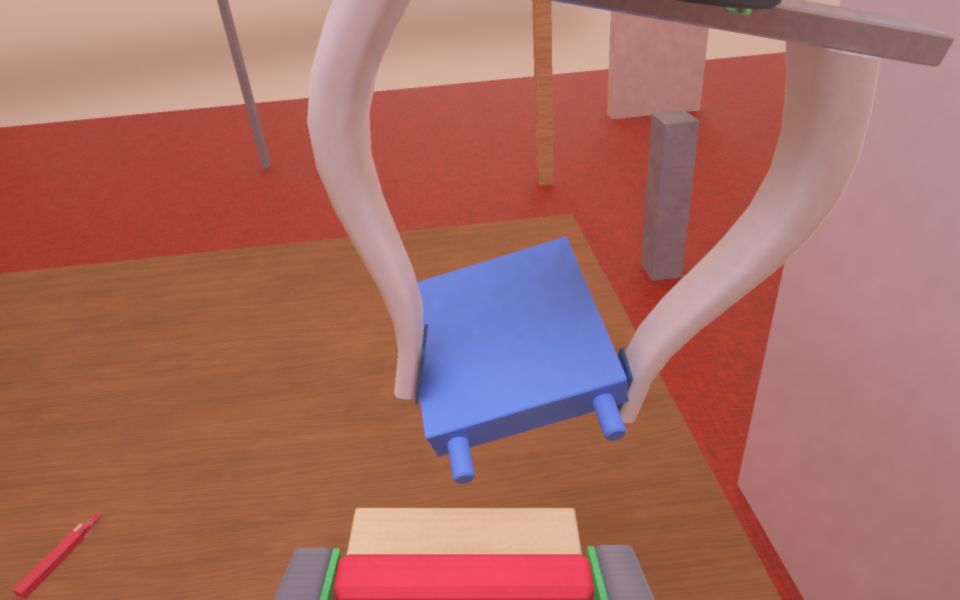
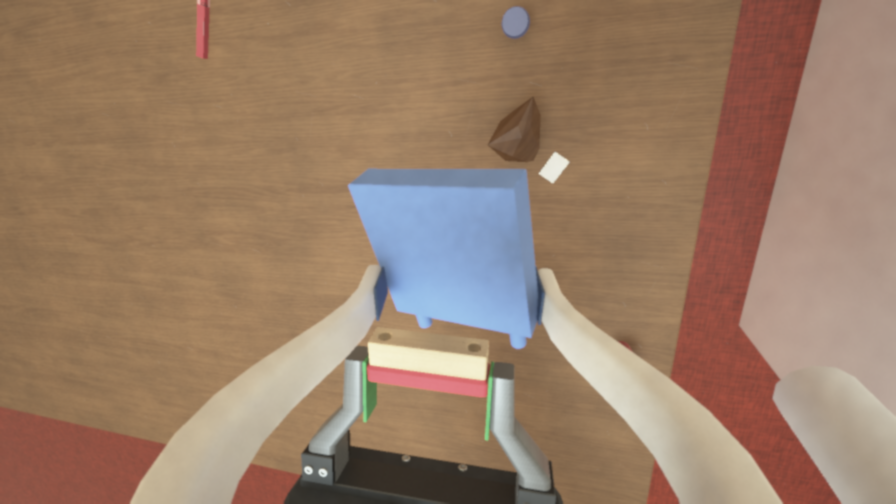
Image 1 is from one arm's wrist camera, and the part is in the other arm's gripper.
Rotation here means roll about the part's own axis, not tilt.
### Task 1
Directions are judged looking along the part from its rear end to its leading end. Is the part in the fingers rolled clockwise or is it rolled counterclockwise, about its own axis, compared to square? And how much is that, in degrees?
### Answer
23 deg clockwise

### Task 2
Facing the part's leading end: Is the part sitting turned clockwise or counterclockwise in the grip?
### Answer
counterclockwise

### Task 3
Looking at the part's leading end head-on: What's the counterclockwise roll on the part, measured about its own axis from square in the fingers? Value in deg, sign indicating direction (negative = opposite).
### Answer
23

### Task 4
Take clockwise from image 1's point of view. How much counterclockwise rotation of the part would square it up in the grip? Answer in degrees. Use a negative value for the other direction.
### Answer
-23
